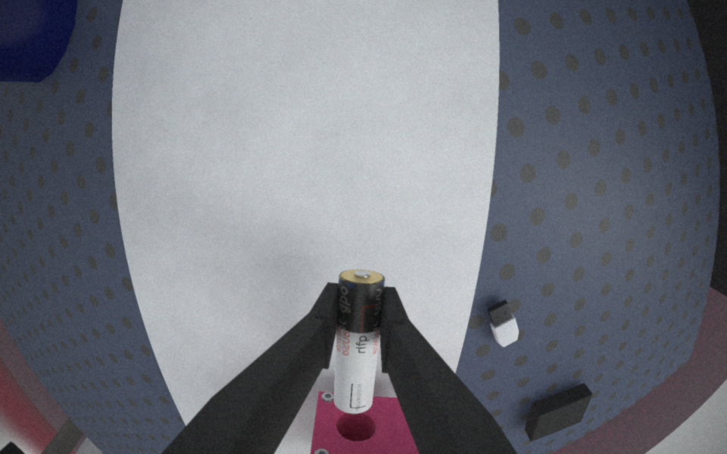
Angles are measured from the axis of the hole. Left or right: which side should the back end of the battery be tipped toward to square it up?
Right
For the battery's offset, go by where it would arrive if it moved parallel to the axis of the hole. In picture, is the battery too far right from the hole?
No
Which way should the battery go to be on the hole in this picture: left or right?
right
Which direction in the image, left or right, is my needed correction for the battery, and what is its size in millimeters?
Right, 3.8 mm
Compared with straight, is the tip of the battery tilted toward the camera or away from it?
The tip is tilted 6.5° toward the camera.
